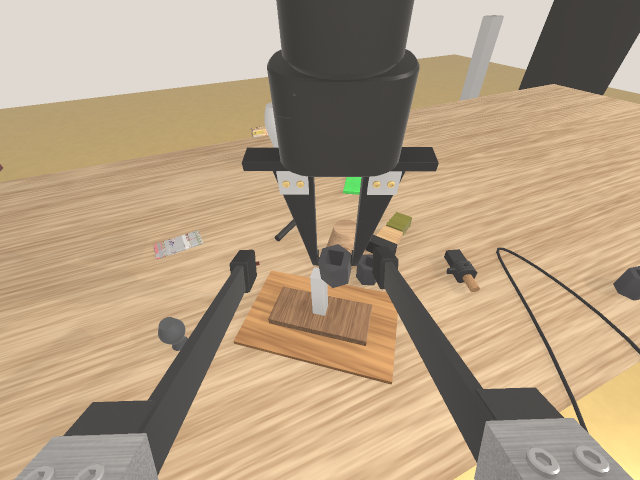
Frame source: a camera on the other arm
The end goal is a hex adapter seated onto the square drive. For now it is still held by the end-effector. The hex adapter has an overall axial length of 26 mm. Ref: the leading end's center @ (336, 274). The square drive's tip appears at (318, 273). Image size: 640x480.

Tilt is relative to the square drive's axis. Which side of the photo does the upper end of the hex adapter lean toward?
The left.

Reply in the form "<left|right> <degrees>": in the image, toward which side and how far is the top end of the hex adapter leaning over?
left 4

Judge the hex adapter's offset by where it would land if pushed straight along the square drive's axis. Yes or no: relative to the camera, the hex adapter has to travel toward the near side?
No

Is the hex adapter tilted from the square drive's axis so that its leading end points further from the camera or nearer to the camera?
Further

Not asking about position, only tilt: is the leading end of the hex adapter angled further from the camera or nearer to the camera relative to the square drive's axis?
Further
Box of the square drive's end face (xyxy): [309, 267, 327, 280]
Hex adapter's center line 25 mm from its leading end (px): (334, 258)
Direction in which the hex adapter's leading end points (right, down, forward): [0.09, 0.60, 0.80]
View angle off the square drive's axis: 42°
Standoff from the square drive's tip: 4 mm
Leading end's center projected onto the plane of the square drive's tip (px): (336, 277)
